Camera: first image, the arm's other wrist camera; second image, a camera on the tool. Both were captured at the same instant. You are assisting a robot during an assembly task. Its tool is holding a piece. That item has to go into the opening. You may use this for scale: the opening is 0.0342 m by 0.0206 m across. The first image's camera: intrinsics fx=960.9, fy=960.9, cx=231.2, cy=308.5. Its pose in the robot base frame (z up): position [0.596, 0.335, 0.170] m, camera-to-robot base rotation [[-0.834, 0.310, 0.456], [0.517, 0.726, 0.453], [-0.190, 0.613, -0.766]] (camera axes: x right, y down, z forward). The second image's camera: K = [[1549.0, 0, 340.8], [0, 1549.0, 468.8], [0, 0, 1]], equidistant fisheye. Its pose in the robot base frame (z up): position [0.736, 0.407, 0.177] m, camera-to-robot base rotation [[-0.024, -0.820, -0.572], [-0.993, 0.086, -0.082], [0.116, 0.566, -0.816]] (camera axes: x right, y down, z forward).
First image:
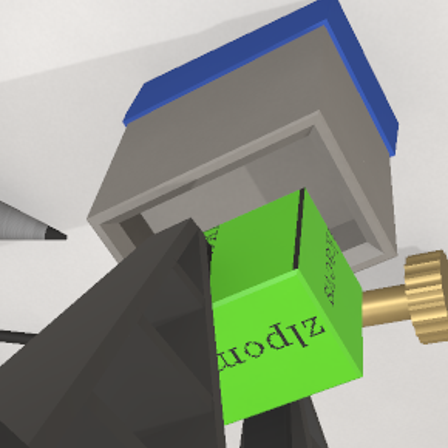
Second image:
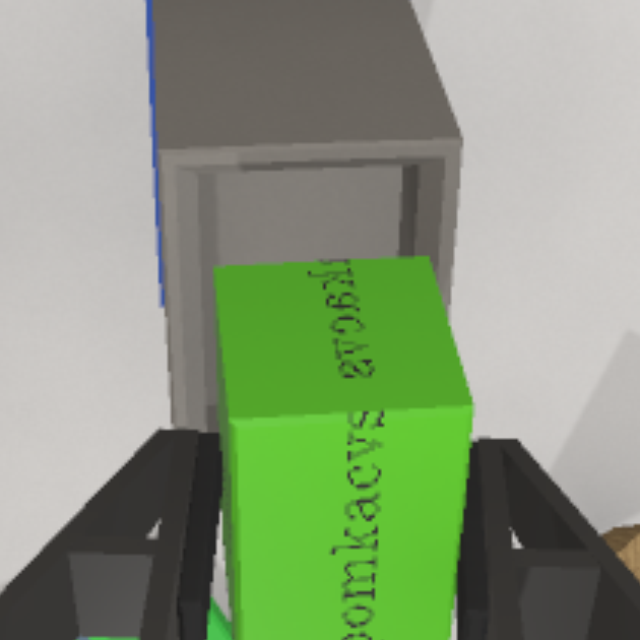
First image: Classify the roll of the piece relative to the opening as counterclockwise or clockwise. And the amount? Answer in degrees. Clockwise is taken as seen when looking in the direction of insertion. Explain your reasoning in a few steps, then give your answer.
Across its leading end, its midline runs from [149, 313] to [331, 238]
Matched to the opening, that would run from [149, 313] to [331, 238]
So it's rolled about 0°
Answer: 0°

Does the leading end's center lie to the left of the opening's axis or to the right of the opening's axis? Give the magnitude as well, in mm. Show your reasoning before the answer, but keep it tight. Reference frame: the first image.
Leading end at [236, 277], opening at [240, 238]
Gap along the axis ≈ 11.0 mm
Pushed straight in, it lands at [243, 239]
Its miss has a component of 2.5 px right
Scale that way ≈ 6.31 px/mm
Offset = 2.5 / 6.31 = 0.4 mm
Answer: right, 0.4 mm

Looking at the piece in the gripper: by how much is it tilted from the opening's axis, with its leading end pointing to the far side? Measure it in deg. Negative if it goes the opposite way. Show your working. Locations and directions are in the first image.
Leading end at [236, 277]
20 mm back along its center line: [222, 360]
If it were straight, that would be at [222, 361]
The difference has a component of 0.6 px to the near side
At about 5.88 px/mm, that's 0.6 / 5.88 = 0.1 mm
Its rear end leans asin(0.1 / 20) = 0° that way
Answer: 0
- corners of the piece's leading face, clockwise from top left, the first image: [118, 270], [303, 189], [357, 284], [178, 354]
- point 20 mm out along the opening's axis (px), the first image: [228, 312]
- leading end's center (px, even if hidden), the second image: [318, 404]
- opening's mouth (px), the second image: [309, 331]
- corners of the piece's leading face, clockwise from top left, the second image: [218, 267], [421, 258], [404, 522], [227, 534]
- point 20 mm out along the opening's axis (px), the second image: [331, 465]
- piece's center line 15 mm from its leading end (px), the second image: [338, 514]
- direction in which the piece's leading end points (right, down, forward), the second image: [-0.12, -0.65, 0.75]
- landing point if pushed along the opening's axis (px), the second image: [306, 334]
